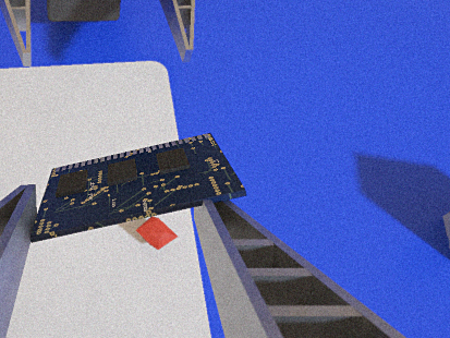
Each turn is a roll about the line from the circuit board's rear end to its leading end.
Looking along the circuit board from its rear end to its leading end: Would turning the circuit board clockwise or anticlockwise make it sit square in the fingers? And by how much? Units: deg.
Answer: 13° clockwise
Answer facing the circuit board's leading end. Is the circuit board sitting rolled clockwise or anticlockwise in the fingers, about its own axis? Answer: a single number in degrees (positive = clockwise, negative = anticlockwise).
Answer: +13
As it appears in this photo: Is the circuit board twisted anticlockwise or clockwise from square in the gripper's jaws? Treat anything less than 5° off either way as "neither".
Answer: anticlockwise
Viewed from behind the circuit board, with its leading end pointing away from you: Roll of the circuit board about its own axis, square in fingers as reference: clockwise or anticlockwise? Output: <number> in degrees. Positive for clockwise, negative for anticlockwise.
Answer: -13
